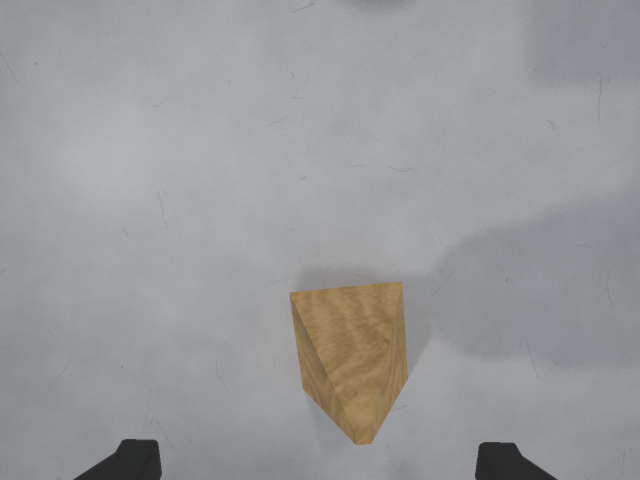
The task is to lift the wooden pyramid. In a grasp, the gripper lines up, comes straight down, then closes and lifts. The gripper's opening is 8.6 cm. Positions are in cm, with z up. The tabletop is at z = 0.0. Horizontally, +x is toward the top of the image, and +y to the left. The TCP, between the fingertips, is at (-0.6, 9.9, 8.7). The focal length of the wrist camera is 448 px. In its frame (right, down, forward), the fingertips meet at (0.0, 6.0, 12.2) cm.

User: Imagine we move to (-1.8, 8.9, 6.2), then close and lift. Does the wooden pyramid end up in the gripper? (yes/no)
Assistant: yes
